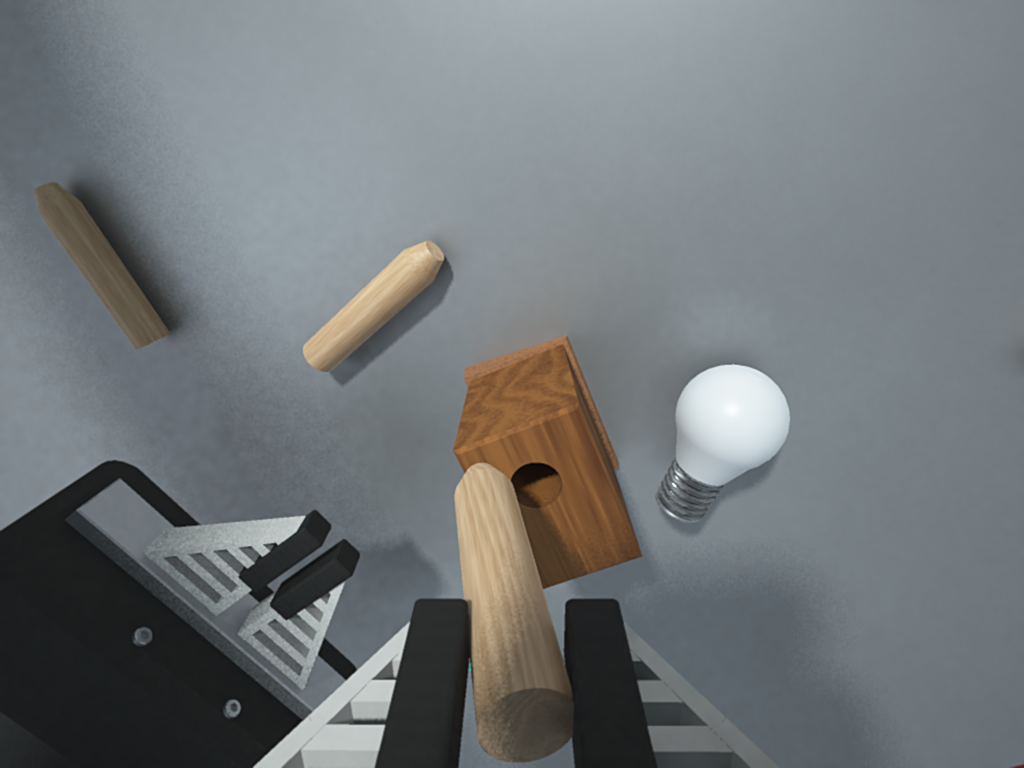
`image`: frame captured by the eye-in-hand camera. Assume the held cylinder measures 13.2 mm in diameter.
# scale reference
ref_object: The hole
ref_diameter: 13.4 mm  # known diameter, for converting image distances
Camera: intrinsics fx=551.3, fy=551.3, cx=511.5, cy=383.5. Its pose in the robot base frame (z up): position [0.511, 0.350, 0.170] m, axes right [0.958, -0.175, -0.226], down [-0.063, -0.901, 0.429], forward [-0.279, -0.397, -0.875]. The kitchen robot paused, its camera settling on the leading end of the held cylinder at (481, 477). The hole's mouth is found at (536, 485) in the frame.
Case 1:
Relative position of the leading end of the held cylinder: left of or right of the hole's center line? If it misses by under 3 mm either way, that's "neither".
left
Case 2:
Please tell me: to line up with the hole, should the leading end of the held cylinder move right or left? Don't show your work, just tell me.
right
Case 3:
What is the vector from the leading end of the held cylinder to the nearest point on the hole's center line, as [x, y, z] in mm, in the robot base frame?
[11.3, -10.5, -2.1]
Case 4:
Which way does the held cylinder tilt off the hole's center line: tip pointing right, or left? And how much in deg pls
left, 9°
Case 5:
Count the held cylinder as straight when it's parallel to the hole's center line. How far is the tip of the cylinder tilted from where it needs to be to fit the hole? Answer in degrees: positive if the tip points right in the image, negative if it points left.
-9°
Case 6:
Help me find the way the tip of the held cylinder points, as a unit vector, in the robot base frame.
[-0.38, -0.02, -0.93]
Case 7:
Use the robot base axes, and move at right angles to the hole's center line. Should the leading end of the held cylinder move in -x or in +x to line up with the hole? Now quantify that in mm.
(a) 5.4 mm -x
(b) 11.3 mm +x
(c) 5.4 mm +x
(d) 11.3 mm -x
b
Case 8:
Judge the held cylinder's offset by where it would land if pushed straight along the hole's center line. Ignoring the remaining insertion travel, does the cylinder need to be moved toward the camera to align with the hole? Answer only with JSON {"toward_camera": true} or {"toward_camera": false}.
{"toward_camera": false}
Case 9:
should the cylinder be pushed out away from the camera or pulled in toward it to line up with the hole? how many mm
pushed out away from the camera, 8.0 mm
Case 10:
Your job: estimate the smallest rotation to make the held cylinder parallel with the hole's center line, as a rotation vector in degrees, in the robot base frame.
[-2, -9, 1]
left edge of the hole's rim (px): (509, 484)
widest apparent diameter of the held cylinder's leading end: 33 px
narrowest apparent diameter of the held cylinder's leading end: 28 px
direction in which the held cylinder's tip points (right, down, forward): [-0.15, -0.35, 0.92]
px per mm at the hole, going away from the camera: 3.4
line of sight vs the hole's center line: 31°
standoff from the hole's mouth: 10.4 mm
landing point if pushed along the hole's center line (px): (483, 455)
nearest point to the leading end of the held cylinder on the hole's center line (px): (537, 508)
